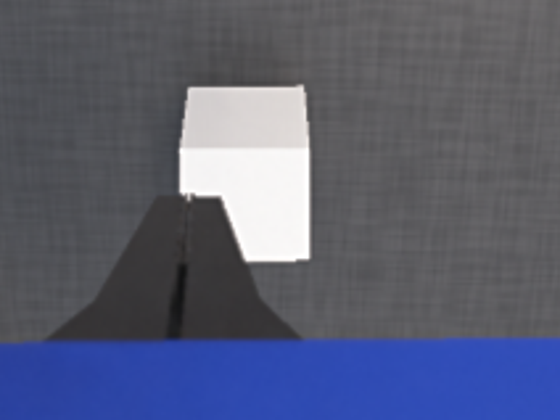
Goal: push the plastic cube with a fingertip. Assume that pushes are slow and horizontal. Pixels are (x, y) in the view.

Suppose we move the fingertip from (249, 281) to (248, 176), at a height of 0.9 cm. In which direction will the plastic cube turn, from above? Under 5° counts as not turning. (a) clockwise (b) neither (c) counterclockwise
b
